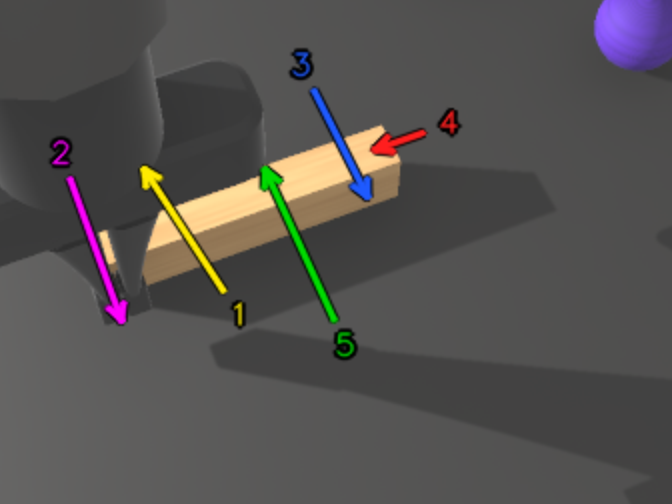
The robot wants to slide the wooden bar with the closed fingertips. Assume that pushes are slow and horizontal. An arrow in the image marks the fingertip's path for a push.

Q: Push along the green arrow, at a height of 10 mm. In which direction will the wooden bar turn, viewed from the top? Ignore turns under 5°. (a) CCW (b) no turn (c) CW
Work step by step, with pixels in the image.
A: The push goes from (334, 319) to (265, 169).
In the image, it goes mostly up.
The center of mass is at (245, 211). Projected to the push's height, it's at (245, 216).
The push's line passes right of the center of mass.
Pushing up, right of the center of mass, turns it counterclockwise.
Answer: a
